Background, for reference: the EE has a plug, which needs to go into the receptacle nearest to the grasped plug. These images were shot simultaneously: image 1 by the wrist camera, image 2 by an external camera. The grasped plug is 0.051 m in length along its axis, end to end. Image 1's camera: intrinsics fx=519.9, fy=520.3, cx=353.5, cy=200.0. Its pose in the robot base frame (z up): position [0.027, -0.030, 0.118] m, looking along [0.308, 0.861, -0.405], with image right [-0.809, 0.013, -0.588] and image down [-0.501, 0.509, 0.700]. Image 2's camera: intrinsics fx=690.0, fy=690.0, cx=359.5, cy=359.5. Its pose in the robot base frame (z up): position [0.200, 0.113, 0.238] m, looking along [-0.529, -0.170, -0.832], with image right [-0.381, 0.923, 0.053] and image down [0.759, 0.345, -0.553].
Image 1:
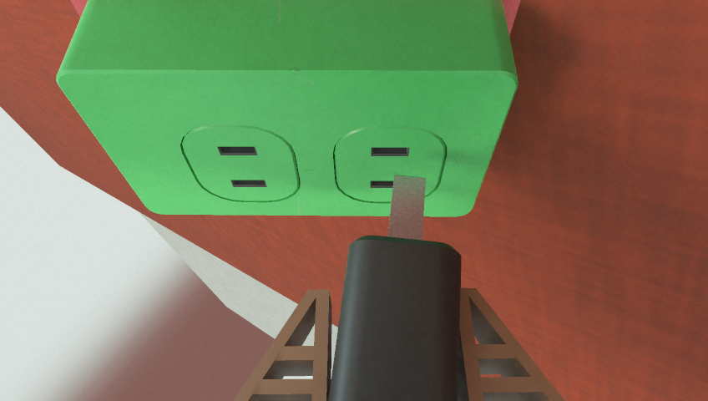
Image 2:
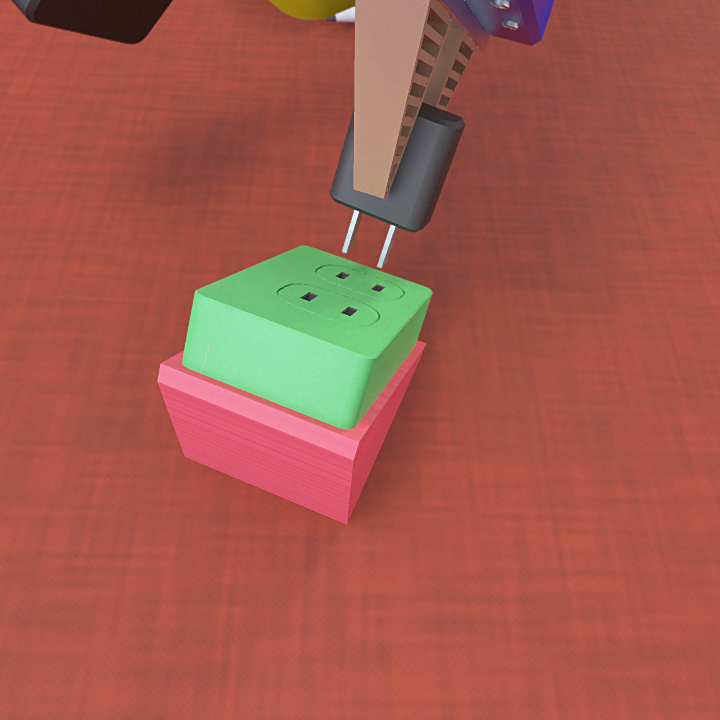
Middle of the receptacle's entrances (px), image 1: (388, 169)
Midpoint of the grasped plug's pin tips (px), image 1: (407, 192)
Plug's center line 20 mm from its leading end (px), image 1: (399, 283)
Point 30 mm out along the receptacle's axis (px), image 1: (391, 300)
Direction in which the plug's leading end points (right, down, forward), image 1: [0.12, -0.89, 0.45]
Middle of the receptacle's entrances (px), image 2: (360, 281)
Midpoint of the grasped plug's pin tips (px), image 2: (364, 258)
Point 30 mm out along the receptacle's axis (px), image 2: (385, 192)
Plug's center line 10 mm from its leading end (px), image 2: (373, 230)
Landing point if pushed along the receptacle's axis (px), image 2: (358, 277)
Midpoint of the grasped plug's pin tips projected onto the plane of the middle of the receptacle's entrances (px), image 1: (406, 164)

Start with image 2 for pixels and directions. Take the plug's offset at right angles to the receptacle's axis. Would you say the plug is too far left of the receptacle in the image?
Yes

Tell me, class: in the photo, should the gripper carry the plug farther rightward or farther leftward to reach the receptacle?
It should carry it farther rightward.

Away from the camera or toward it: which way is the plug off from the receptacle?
away

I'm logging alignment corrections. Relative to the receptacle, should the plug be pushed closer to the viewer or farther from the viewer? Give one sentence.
It should be pushed closer to the viewer.

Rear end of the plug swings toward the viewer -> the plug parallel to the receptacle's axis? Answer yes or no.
No

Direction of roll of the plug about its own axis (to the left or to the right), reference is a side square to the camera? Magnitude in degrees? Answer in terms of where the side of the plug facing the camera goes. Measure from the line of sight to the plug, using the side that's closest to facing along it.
12 deg left

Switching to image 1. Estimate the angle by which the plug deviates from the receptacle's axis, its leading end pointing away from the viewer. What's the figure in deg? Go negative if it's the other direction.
-3

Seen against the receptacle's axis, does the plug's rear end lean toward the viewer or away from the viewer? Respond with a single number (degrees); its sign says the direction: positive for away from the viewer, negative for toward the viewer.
+3
